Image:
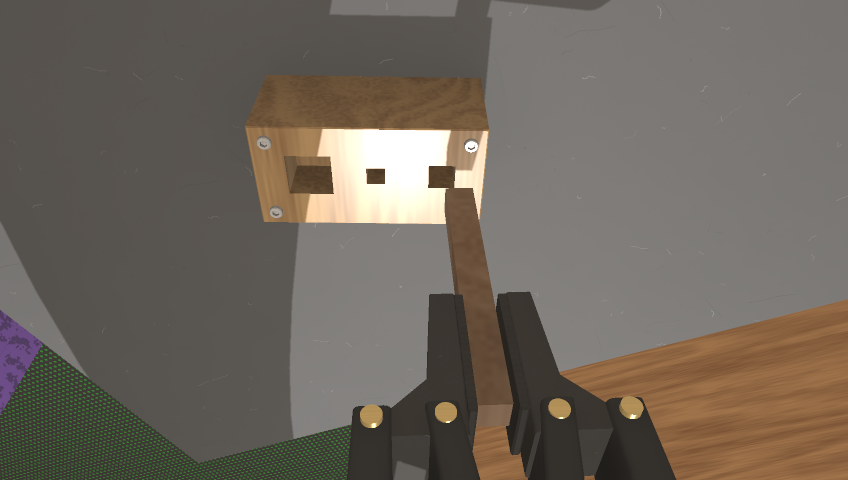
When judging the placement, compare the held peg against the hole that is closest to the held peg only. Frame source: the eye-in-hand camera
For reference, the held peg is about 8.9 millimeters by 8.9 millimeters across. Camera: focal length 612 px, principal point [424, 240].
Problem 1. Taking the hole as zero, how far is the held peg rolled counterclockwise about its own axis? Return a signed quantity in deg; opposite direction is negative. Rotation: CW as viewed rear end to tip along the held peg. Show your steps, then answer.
Across its tip, its midline runs from [444, 198] to [471, 198]
Matched to the hole, that would run from [444, 198] to [471, 198]
So it's rolled about 0°
Answer: 0
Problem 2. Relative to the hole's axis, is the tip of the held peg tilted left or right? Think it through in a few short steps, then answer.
Tip at [458, 198]
50 mm back along its center line: [475, 311]
If it were straight, that would be at [467, 312]
The difference has a component of 8.6 px right
At about 3.77 px/mm, that's 8.6 / 3.77 = 2.3 mm
Its rear end leans asin(2.3 / 50) = 3° that way, so its tip points left
Answer: Left
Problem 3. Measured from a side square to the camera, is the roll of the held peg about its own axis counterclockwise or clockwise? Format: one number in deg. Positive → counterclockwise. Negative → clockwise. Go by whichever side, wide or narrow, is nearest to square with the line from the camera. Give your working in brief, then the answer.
Across its tip, its midline runs from [444, 198] to [471, 198]
Square to the camera, that would run from [444, 200] to [471, 196]
So it's rolled about 10° clockwise
Answer: -10
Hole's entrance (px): [441, 177]
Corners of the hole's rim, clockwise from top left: [428, 165], [455, 166], [454, 188], [428, 187]
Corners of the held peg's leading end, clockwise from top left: [445, 187], [472, 187], [470, 209], [444, 209]
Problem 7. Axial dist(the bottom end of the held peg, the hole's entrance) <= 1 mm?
No
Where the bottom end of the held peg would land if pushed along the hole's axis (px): [456, 177]
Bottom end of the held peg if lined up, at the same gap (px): [442, 198]
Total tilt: 3°
